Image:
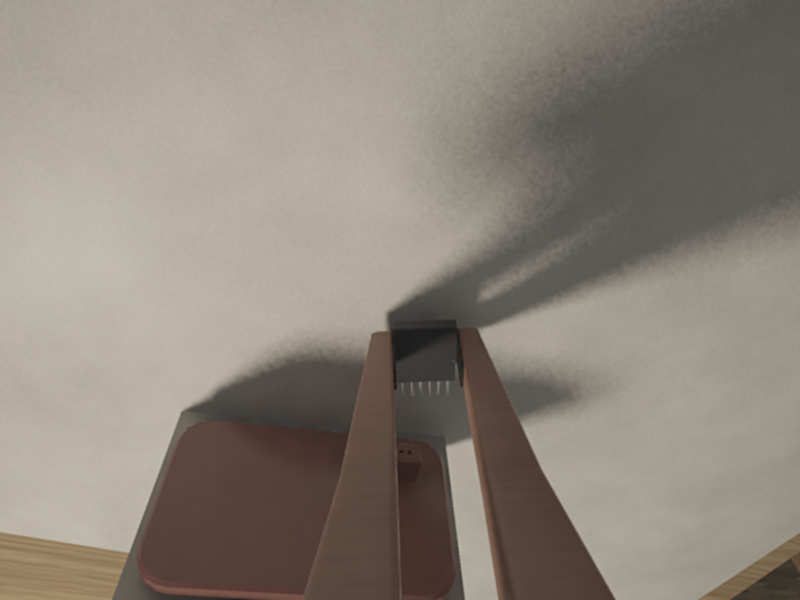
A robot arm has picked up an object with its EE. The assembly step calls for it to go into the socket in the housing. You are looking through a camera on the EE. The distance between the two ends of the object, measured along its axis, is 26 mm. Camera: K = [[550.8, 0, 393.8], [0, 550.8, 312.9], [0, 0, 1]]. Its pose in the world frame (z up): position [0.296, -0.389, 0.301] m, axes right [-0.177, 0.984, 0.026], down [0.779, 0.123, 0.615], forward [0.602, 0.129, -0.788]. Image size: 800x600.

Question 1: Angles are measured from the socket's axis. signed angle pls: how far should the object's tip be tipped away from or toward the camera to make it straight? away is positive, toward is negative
-2.9°
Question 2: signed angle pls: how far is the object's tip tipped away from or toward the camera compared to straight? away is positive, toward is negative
+2.9°
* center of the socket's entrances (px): (388, 450)
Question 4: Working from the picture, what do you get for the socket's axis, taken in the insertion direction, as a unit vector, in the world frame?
[1.00, 0.00, 0.00]
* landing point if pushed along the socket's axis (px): (416, 423)
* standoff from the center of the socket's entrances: 12.7 mm
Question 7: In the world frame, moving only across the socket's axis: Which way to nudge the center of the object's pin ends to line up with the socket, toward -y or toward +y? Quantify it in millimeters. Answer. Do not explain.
8.9 mm -y
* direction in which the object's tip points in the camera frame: [0.03, 0.79, 0.61]
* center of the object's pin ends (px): (425, 394)
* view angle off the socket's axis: 39.3 degrees
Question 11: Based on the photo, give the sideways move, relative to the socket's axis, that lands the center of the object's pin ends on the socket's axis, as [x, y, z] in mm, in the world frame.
[0.0, -8.9, 10.9]
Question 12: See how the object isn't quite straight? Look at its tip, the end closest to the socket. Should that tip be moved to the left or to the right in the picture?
Left
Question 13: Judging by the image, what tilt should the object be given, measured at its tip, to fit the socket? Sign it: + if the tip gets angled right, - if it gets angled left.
-11.8°
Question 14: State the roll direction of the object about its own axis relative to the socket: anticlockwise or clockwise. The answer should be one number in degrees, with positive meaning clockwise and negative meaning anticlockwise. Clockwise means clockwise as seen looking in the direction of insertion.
0.0
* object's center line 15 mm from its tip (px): (425, 356)
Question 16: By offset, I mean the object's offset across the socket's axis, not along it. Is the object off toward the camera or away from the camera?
away from the camera
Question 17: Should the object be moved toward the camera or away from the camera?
toward the camera
